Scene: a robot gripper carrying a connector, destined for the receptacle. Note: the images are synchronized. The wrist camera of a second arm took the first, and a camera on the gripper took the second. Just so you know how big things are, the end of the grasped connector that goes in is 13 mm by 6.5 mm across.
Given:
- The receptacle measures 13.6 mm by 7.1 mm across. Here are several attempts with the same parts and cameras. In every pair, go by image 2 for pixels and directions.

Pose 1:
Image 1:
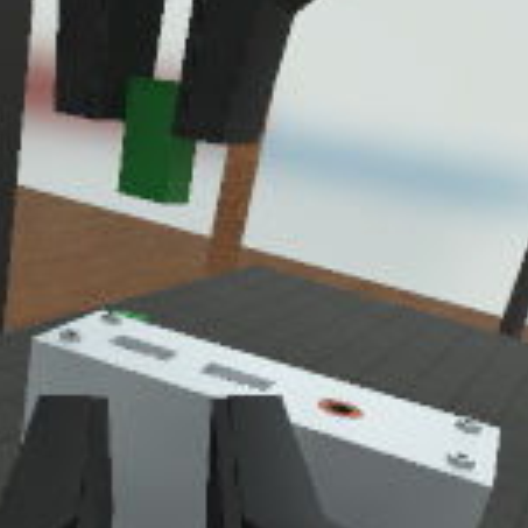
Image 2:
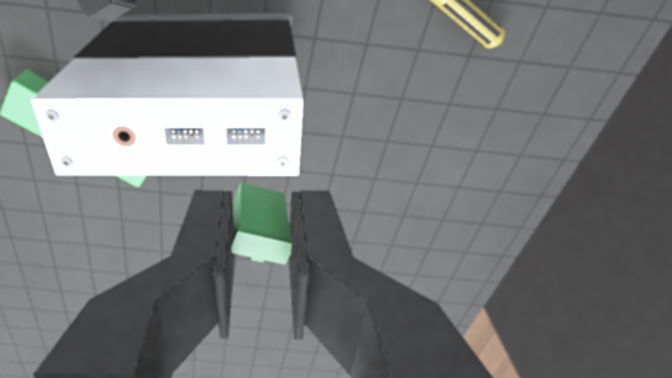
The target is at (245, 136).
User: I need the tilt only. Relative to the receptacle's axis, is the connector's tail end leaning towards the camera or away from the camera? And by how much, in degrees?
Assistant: 0°

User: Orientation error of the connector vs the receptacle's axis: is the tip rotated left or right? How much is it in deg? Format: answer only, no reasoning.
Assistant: Left, 3°

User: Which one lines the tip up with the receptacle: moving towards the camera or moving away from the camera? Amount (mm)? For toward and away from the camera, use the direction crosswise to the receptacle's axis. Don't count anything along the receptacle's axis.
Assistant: Towards, 3 mm

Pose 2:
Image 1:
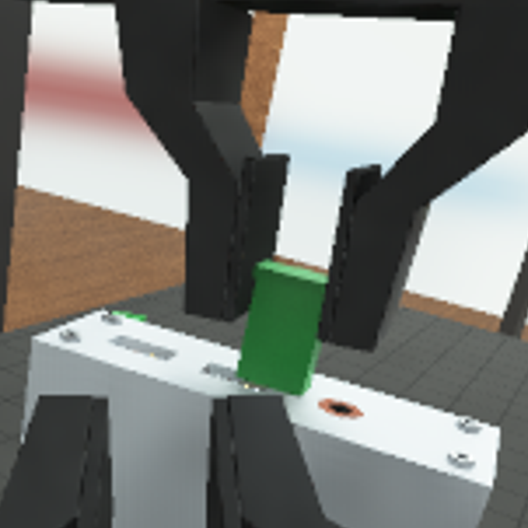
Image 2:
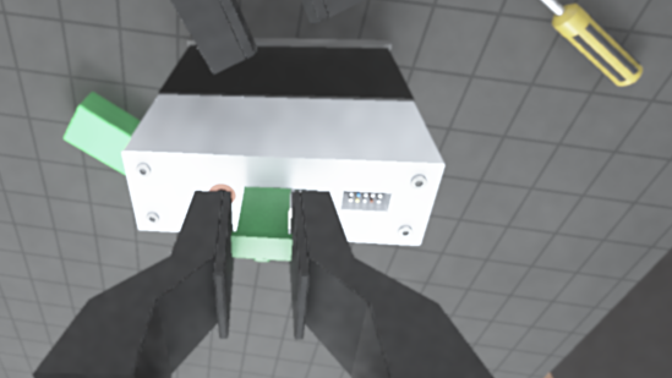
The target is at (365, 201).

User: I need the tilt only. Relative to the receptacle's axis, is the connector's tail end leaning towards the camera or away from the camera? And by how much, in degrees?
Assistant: 0°

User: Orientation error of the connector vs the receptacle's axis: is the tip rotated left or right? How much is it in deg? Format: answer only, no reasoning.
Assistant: 0°

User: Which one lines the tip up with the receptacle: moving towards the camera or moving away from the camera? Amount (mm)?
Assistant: Away, 5 mm

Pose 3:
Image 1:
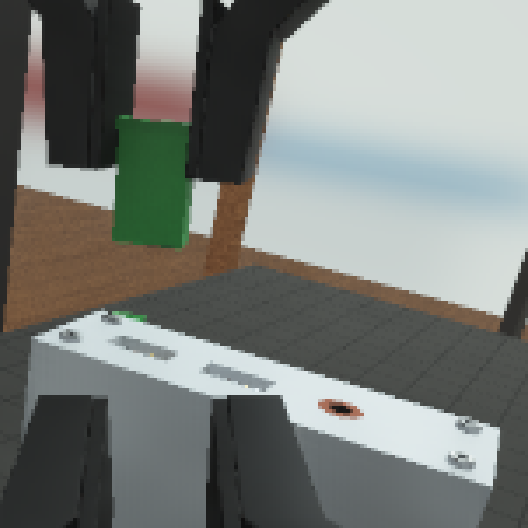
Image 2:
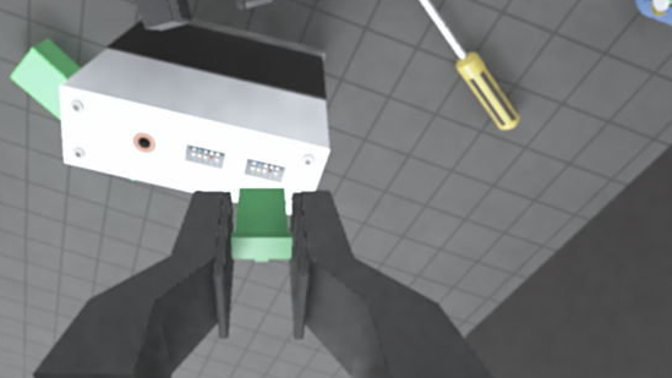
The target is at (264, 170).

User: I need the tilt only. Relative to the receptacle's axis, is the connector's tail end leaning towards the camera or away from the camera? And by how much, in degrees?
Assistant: Away, 1°

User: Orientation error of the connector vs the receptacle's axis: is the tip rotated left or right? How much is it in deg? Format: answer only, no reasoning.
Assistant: Left, 5°

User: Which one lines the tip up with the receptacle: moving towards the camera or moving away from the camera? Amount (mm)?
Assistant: Away, 6 mm

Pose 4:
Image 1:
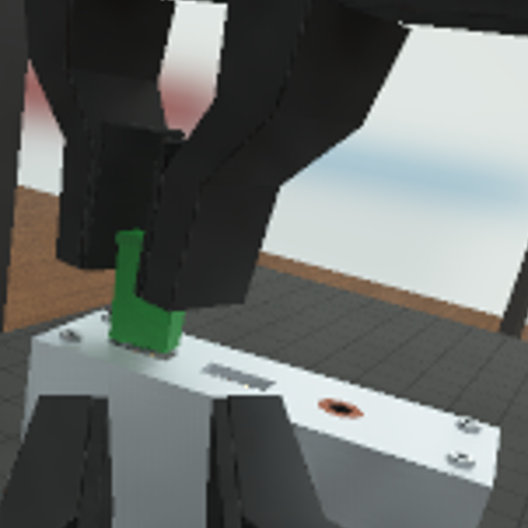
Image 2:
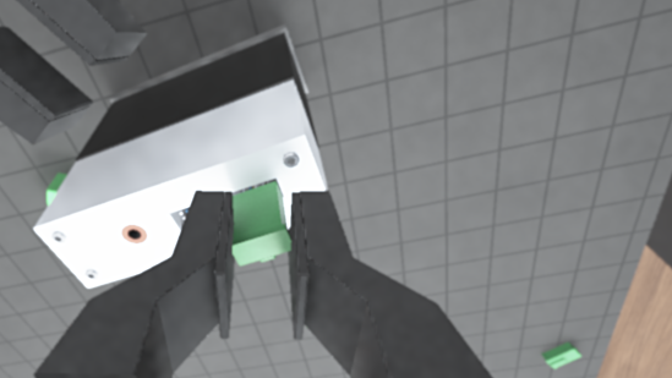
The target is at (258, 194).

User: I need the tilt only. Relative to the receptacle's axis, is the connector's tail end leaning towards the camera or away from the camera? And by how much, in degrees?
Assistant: Towards, 1°

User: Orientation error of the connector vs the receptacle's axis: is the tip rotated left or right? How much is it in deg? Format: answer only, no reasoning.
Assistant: Left, 2°

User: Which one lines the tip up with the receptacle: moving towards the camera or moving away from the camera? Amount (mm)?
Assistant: 0 mm

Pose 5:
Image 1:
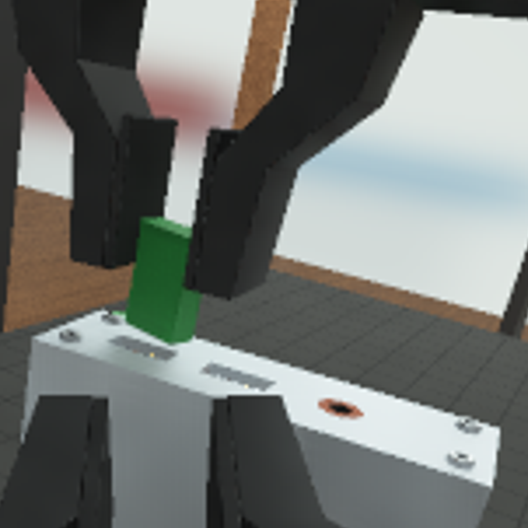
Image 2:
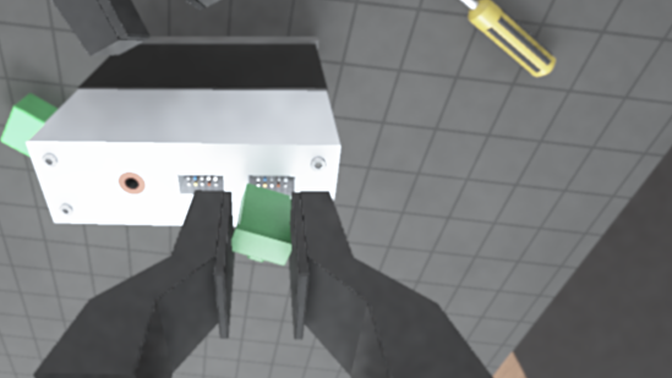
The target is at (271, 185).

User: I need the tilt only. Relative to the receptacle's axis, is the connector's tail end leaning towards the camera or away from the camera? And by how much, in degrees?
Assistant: Towards, 1°

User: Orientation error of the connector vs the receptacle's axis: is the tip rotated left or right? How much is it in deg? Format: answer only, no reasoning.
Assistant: Right, 2°

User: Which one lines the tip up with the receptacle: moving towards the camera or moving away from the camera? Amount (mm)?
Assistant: Towards, 2 mm

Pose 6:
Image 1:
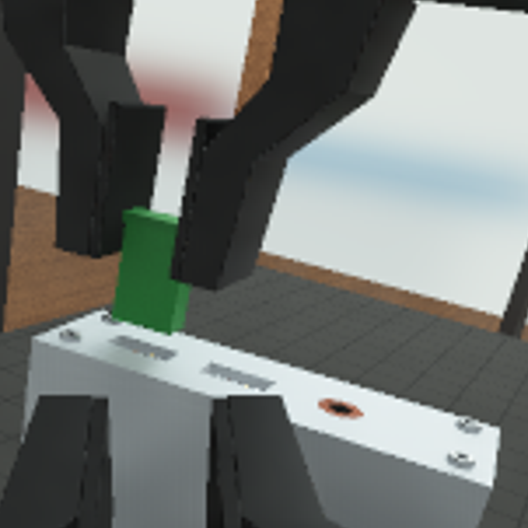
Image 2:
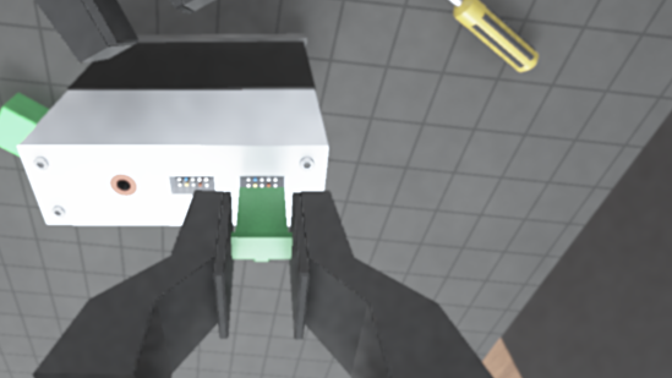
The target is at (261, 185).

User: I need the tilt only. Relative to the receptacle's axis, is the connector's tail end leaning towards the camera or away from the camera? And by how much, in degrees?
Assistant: 0°

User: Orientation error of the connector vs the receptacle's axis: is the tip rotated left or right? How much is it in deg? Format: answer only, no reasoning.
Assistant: 0°

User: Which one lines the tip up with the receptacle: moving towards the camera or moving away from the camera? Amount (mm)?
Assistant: 0 mm
